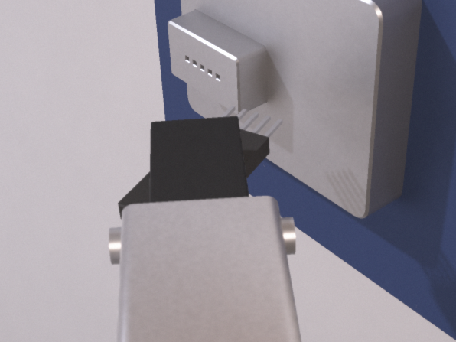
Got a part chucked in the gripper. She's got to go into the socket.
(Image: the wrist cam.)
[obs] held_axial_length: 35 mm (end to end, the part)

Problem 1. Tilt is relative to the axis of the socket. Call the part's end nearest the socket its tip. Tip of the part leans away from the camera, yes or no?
Yes

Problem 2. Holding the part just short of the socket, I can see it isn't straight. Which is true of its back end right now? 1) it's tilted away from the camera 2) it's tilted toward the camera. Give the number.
2

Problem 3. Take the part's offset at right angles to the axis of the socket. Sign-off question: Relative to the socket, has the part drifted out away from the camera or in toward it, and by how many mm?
In toward the camera, 16.0 mm

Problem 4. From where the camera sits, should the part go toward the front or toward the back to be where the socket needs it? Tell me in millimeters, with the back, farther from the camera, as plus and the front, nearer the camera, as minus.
+16.0 mm

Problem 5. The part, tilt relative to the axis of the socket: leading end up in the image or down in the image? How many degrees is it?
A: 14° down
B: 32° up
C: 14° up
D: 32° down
C

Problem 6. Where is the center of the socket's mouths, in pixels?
(202, 67)

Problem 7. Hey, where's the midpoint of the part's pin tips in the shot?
(256, 114)

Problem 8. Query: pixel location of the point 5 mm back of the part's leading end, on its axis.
(243, 128)

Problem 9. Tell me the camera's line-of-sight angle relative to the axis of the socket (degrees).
59°

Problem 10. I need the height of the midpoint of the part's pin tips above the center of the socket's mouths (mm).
2.9 mm

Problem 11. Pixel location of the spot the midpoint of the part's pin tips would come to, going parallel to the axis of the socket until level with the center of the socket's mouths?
(268, 108)

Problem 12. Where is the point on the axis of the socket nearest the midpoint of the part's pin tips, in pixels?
(190, 72)

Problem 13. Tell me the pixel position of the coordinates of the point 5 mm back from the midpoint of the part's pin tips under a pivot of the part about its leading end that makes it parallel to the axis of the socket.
(236, 124)
